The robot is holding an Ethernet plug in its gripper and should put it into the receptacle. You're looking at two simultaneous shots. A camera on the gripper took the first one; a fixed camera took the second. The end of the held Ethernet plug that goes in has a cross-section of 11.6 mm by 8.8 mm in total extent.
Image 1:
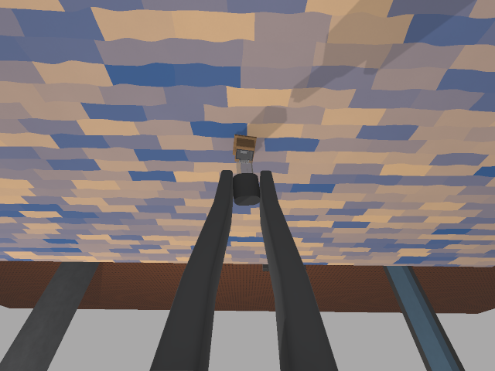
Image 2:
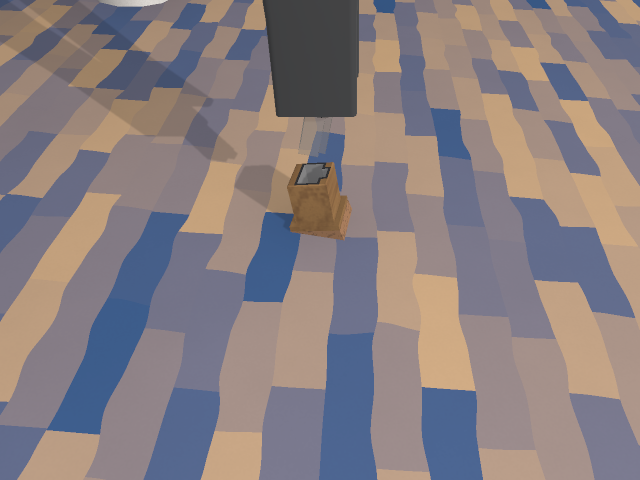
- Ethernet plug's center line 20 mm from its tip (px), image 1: [245, 183]
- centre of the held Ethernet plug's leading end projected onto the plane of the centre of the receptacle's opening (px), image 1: [243, 156]

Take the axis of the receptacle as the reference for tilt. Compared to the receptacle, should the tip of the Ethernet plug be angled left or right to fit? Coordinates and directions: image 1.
Right.
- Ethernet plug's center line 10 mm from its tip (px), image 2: [314, 120]
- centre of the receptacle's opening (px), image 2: [310, 173]
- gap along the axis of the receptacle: 10.3 mm
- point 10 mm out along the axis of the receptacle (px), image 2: [305, 148]
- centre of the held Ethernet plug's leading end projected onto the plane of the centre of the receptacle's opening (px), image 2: [315, 174]
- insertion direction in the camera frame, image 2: [0.17, 0.77, 0.62]
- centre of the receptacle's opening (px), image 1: [244, 154]
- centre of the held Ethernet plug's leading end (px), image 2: [309, 147]

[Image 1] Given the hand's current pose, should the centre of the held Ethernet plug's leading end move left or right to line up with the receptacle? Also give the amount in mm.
0.7 mm right

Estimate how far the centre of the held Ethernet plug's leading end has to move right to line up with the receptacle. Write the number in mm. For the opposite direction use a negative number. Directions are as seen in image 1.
0.7
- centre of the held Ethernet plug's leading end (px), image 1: [243, 162]
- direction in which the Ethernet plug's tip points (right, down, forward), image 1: [-0.08, -0.82, 0.57]

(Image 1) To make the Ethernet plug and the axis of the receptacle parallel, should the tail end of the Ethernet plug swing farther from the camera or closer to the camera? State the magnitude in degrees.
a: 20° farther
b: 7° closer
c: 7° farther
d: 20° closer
d

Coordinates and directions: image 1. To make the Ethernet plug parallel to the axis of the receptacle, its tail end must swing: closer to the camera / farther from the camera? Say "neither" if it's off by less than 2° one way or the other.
closer
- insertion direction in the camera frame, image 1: [-0.02, -0.58, 0.82]

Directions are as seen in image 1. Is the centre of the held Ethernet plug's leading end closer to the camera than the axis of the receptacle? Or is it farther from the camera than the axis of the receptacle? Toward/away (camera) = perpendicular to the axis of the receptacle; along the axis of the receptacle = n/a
farther
